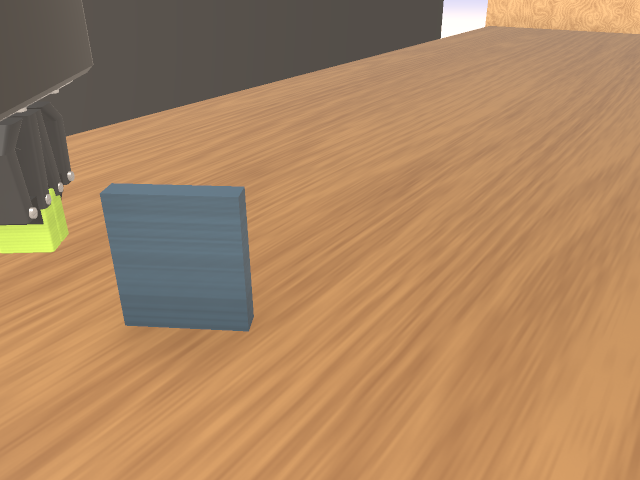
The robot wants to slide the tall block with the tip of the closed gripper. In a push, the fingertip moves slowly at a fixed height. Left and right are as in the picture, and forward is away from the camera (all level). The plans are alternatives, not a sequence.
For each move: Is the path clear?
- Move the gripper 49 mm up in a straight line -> Yes
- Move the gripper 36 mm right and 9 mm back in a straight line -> No
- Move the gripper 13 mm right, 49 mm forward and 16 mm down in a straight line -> Yes
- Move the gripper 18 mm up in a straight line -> Yes
